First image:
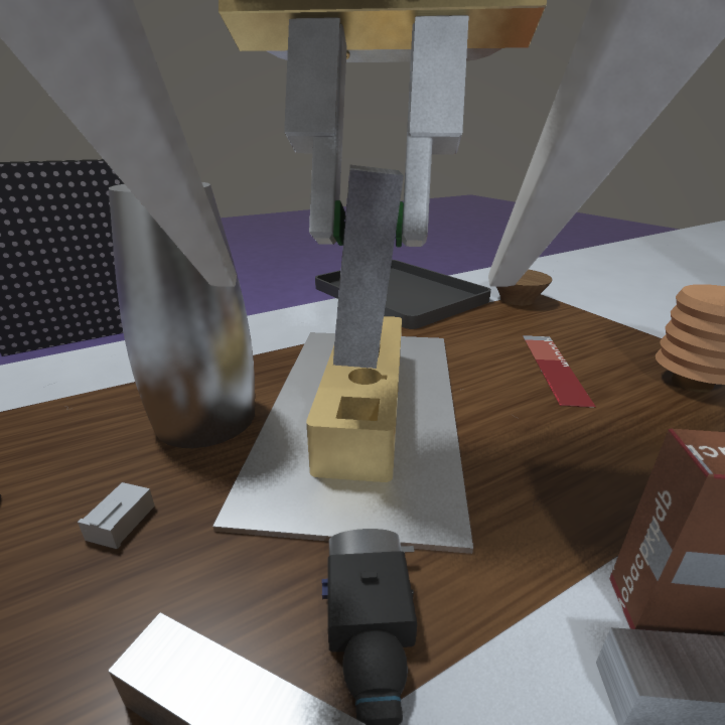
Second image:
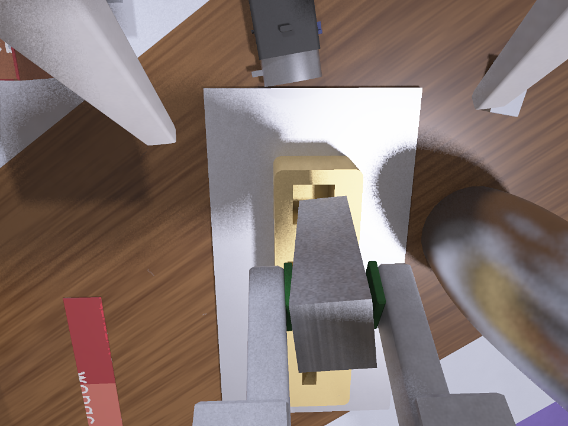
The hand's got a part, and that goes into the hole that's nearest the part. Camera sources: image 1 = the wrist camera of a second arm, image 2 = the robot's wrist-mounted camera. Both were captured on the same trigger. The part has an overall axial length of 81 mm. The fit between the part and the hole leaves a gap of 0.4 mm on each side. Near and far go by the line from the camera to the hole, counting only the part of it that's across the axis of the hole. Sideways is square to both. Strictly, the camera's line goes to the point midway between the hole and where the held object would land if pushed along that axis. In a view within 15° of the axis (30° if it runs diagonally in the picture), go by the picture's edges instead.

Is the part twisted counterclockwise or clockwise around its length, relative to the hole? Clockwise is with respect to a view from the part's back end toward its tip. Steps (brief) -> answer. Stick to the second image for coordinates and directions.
Across its tip, its midline runs from (302, 222) to (348, 217)
Matched to the hole, that would run from (301, 219) to (348, 220)
So it's rolled about 8° counterclockwise
Final answer: counterclockwise
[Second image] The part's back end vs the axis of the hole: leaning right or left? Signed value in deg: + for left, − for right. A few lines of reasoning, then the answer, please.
Tip at (325, 220)
50 mm back along its center line: (329, 276)
If it were straight, that would be at (346, 276)
The difference has a component of 16.1 px left
At about 3.21 px/mm, that's 16.1 / 3.21 = 5.0 mm
Its back end leans asin(5.0 / 50) = 6° that way, so its tip points right
Final answer: 6
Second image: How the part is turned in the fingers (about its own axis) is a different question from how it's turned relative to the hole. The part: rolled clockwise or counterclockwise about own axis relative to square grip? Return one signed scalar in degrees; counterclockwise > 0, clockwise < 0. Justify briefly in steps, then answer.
Across its tip, its midline runs from (302, 222) to (348, 217)
Square in the fingers, that would run from (301, 219) to (348, 220)
So it's rolled about 8° counterclockwise
Final answer: 8
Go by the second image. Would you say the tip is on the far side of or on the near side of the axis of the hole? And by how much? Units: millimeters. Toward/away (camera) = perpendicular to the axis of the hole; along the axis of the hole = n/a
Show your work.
The second image: tip at (325, 220), hole at (313, 204)
The first image: tip at (354, 356), hole at (358, 408)
Let g be the gap along the axis, d the offset away from the second image's camera, and s the offset to the right in the second image
s ≈ 2.6 mm
In the second image it looks 7.7 mm out along the axis: 0.33 g + 0.94 d - 0.02 s = 7.7
In the first image it looks 24.1 mm out along the axis: 0.83 g + 0.54 d - 0.13 s = 24.1
Solving: g = 31.2 mm, d = -2.7 mm
Final answer: near side, 2.7 mm
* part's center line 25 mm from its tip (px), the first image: (360, 307)
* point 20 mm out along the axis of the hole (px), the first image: (358, 373)
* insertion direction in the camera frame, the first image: [0.00, 0.88, 0.47]
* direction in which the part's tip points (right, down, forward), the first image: [-0.11, 0.87, 0.47]
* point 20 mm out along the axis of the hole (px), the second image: (318, 218)
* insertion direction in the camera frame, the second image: [-0.04, -0.33, 0.94]
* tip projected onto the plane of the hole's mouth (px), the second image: (316, 197)
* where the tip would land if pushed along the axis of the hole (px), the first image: (354, 411)
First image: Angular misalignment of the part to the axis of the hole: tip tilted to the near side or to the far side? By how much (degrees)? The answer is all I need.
far side, 1°
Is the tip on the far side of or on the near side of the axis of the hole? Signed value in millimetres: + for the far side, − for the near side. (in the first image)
-3.3
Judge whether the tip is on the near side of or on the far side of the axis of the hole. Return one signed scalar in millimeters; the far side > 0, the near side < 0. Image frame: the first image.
-3.3
